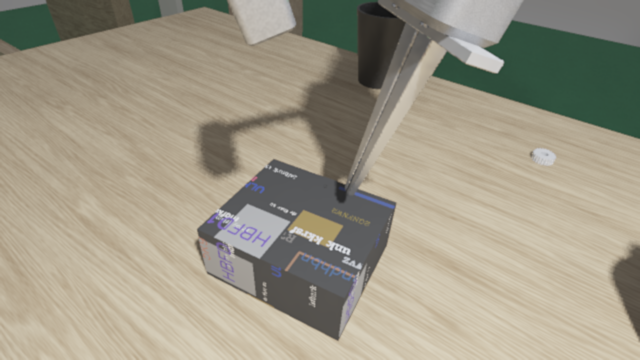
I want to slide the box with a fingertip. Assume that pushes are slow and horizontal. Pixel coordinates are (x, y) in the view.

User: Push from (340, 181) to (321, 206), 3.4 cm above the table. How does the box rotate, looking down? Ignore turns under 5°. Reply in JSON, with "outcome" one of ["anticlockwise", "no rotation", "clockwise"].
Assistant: {"outcome": "no rotation"}
